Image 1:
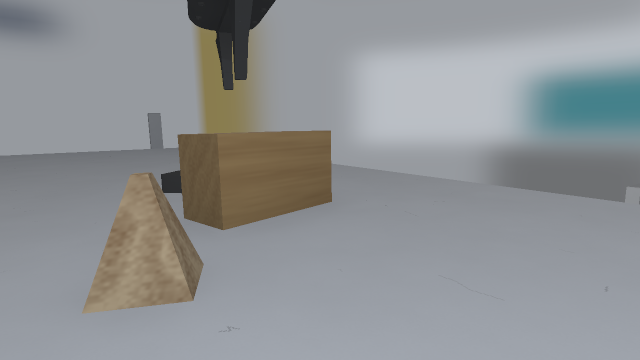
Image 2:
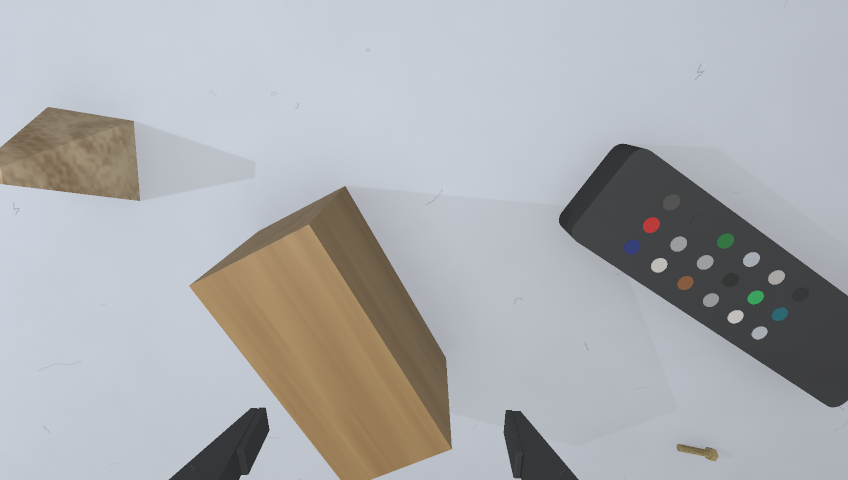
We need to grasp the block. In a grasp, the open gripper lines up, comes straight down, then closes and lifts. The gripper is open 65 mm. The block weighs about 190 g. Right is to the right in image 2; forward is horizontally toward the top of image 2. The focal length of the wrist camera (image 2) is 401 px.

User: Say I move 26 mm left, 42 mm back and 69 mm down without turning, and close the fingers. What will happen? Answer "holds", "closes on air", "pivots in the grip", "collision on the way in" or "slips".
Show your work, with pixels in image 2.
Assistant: Open fingertips: [281, 377] and [418, 378]
Their height above the table: 28 mm
Way in: a finger hits the block at [419, 423].
Answer: collision on the way in
